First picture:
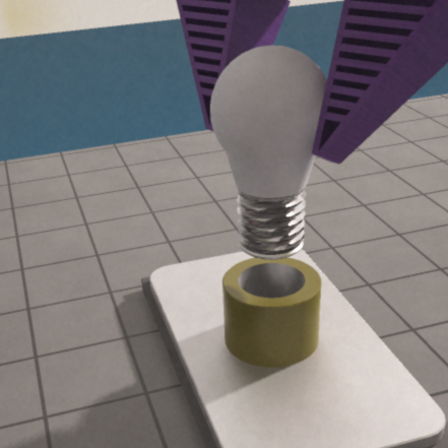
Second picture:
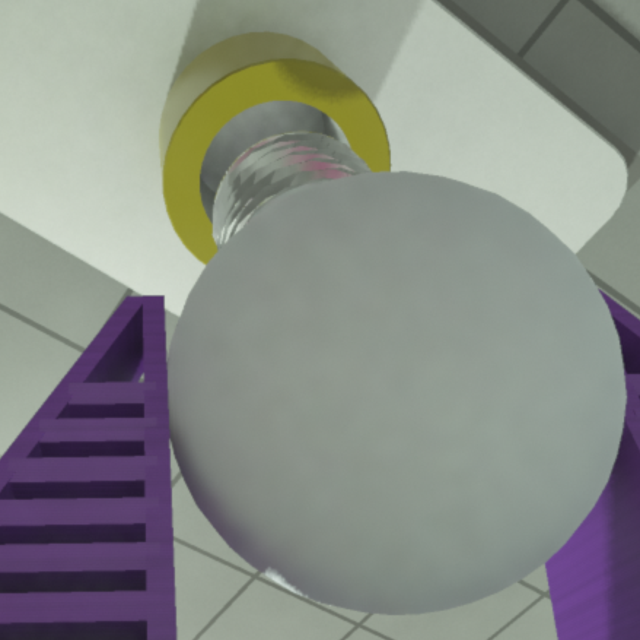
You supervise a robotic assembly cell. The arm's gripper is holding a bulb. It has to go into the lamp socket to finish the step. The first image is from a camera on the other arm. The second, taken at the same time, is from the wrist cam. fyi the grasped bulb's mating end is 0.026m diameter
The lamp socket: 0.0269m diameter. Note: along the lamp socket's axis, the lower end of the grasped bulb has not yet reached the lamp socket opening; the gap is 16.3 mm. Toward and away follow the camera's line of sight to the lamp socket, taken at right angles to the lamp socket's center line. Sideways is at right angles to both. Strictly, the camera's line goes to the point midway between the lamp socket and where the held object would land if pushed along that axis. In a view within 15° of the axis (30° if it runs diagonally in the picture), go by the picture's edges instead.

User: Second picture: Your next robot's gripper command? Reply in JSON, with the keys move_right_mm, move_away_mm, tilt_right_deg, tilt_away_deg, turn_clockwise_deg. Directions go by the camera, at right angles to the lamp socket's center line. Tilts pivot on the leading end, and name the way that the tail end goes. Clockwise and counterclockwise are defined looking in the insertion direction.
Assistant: {"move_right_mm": -0.2, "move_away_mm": 0.3, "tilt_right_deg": 0, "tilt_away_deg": 0, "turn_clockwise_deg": 0}
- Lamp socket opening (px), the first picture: [271, 279]
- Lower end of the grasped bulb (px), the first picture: [271, 244]
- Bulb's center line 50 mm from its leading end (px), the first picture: [271, 119]
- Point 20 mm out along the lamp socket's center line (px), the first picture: [271, 235]
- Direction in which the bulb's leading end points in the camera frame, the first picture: [0.05, 0.84, 0.53]
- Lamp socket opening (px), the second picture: [276, 180]
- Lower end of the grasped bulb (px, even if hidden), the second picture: [291, 210]
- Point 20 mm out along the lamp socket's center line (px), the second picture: [295, 221]
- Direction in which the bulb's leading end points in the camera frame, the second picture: [-0.01, -0.52, 0.85]
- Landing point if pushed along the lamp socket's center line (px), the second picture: [276, 178]
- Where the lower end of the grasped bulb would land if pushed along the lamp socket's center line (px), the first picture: [271, 280]
